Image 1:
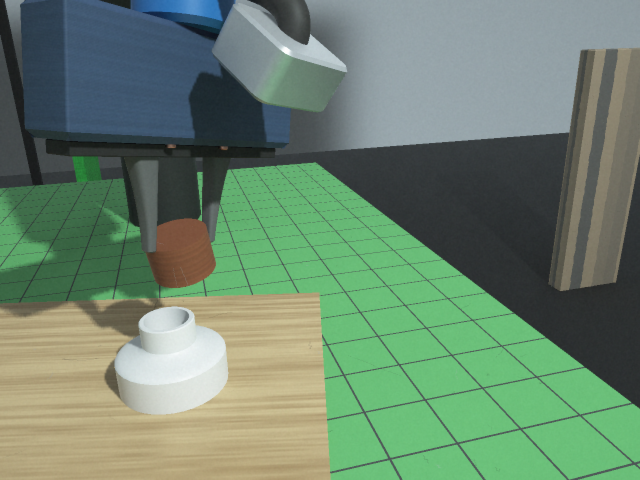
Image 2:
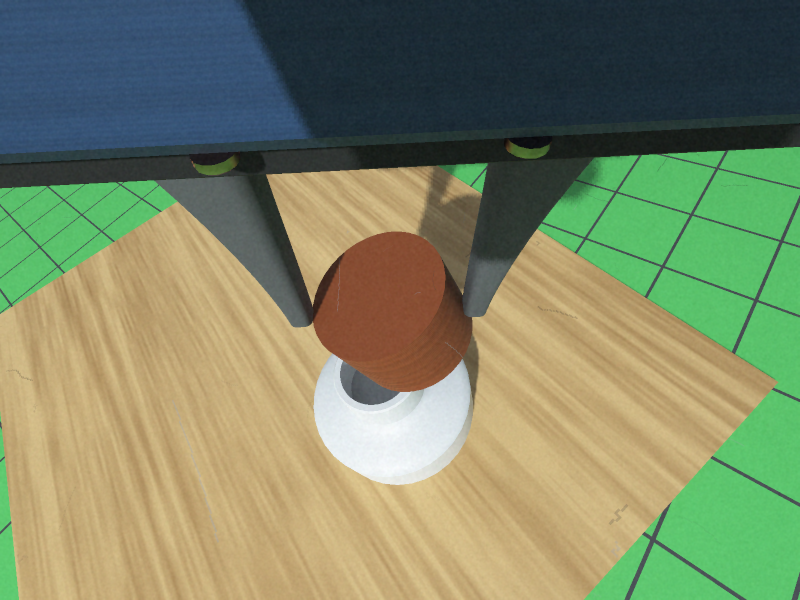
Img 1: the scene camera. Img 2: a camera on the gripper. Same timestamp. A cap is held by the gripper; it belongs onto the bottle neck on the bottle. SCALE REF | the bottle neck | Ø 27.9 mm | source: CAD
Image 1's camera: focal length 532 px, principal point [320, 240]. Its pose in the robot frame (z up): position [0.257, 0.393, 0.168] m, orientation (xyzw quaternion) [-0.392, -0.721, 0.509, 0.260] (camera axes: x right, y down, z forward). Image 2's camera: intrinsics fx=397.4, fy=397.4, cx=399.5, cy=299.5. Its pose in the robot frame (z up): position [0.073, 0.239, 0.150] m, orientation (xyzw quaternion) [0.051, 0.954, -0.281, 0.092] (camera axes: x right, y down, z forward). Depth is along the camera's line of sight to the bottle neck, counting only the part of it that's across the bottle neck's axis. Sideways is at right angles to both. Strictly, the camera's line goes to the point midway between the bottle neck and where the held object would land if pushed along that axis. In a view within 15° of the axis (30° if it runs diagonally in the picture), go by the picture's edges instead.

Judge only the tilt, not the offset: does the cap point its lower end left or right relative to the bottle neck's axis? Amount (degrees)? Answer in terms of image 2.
11° right

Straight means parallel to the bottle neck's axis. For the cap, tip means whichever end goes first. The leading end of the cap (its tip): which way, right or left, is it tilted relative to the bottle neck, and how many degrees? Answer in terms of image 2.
Right, 11°

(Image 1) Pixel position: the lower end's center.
[185, 270]

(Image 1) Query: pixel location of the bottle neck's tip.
[166, 318]

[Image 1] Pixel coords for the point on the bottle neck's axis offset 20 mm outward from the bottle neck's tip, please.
[161, 283]

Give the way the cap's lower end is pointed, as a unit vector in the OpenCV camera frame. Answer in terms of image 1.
[0.12, 0.85, 0.51]

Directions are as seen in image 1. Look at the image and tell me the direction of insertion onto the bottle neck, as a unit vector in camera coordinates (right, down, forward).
[0.02, 0.94, 0.35]

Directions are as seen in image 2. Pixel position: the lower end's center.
[412, 331]

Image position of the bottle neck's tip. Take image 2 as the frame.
[375, 368]

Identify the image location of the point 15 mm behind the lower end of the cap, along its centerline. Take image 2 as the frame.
[387, 305]

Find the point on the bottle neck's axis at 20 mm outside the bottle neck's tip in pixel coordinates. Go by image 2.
[356, 340]

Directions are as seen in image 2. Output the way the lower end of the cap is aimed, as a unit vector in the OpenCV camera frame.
[0.40, 0.47, 0.79]

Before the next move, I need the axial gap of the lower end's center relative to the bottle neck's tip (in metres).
0.021

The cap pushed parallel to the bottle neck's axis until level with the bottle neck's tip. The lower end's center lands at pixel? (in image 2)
[424, 364]

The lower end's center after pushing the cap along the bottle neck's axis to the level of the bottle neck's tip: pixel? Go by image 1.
[190, 306]

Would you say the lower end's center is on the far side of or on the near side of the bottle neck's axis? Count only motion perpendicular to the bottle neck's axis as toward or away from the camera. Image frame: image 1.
Far side

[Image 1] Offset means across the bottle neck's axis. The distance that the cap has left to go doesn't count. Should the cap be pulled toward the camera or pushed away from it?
pulled

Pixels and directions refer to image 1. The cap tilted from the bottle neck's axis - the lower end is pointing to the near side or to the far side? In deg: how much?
8° to the far side

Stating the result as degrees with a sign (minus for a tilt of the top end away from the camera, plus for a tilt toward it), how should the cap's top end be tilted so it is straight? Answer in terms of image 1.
-8°
